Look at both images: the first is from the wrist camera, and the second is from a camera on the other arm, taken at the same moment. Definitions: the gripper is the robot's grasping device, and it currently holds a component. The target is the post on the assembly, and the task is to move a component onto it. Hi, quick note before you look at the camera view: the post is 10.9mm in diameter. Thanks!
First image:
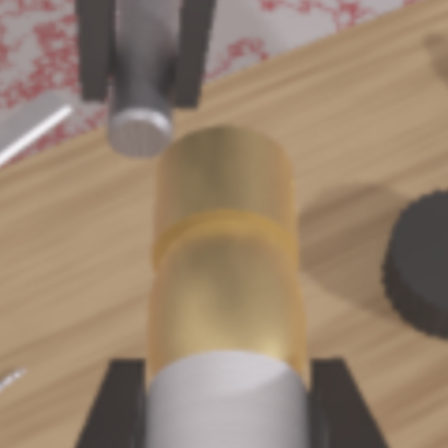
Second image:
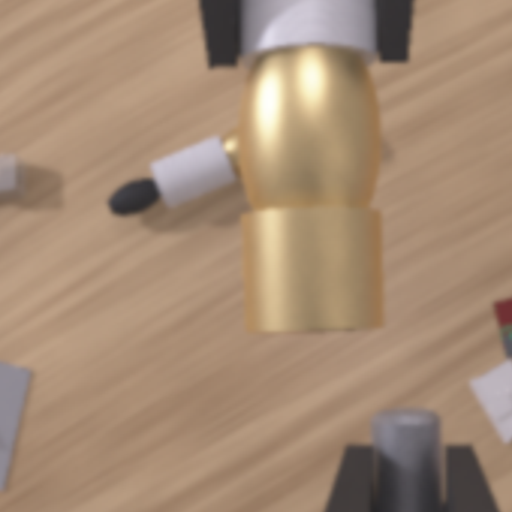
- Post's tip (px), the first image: [139, 139]
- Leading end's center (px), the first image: [224, 175]
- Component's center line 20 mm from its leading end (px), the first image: [225, 278]
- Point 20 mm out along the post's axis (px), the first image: [133, 230]
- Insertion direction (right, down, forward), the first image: [-0.01, -0.74, 0.67]
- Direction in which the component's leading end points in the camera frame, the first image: [-0.01, -0.74, 0.67]
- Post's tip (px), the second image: [405, 411]
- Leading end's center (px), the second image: [314, 329]
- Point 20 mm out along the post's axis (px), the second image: [402, 281]
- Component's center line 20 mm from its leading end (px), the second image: [311, 192]
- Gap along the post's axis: 13.4 mm
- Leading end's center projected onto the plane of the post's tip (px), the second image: [318, 419]
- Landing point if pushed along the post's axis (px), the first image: [223, 116]
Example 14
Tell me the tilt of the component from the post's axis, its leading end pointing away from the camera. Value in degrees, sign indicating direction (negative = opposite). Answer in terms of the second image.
-0.1
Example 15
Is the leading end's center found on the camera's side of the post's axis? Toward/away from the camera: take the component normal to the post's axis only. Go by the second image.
Yes
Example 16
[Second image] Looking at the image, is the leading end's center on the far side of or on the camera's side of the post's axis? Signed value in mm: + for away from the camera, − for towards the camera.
-5.4
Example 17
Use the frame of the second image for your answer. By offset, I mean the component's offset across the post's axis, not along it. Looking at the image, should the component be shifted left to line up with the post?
No
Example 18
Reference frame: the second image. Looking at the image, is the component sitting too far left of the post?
Yes
